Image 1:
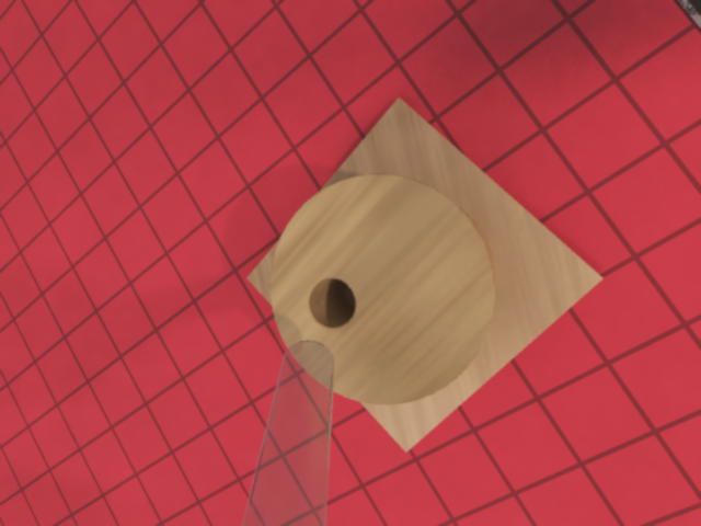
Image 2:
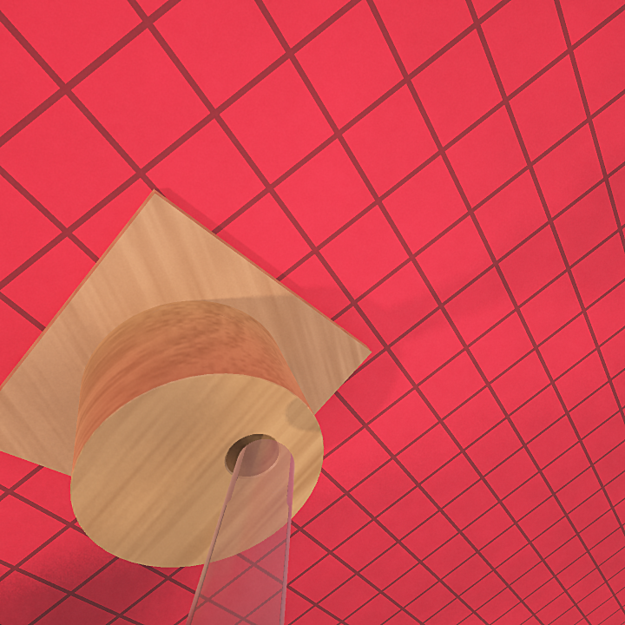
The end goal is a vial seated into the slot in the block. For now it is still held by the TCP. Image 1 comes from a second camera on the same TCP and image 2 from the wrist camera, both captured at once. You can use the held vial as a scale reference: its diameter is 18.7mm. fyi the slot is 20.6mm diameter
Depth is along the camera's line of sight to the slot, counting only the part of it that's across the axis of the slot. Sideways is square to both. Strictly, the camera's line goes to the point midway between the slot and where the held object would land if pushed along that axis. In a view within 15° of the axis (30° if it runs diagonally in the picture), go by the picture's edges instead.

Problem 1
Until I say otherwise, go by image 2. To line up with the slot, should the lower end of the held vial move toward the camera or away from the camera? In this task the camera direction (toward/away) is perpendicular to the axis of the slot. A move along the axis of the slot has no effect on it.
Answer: Away

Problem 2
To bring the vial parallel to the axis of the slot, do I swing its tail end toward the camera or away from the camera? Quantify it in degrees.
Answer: Away, 22 degrees

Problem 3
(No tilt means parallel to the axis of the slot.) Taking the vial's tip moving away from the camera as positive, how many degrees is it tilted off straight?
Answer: 22°

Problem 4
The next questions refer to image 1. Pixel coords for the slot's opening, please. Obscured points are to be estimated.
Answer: (331, 303)

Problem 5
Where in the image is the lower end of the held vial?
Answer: (308, 361)

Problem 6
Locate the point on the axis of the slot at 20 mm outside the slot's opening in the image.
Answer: (312, 310)

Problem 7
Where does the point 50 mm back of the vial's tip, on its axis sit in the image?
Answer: (292, 470)

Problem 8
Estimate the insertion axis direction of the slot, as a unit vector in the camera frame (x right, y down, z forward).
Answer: [0.31, -0.05, 0.95]

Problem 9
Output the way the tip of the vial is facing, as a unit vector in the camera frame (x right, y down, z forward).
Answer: [0.00, -0.36, 0.93]

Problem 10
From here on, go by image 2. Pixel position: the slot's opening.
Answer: (253, 456)

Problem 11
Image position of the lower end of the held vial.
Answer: (265, 465)

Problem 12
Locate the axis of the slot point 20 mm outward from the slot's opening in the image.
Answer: (266, 496)

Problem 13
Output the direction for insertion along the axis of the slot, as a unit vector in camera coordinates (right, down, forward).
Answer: [-0.32, -0.44, 0.84]

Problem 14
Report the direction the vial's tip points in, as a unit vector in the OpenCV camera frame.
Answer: [0.00, -0.18, 0.98]

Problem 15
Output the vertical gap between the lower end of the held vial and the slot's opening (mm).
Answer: 23.8 mm

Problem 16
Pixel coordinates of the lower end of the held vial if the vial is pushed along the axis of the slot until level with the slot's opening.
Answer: (249, 419)

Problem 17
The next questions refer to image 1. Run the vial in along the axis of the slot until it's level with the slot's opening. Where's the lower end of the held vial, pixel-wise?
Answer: (332, 346)

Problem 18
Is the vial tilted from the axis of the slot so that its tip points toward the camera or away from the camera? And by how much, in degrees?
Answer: Away, 7 degrees
